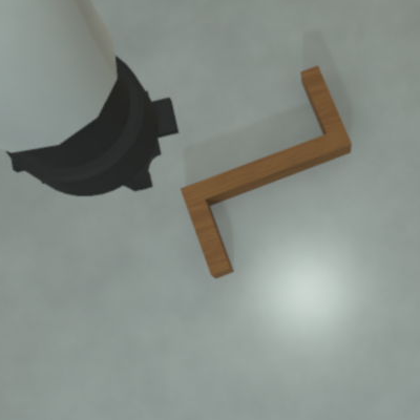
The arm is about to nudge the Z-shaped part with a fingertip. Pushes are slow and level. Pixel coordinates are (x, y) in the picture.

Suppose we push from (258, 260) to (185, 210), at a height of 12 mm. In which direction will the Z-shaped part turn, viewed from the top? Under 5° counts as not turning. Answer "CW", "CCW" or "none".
CW

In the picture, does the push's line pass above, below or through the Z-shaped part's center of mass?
Below it

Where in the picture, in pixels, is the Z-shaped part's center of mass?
(267, 170)
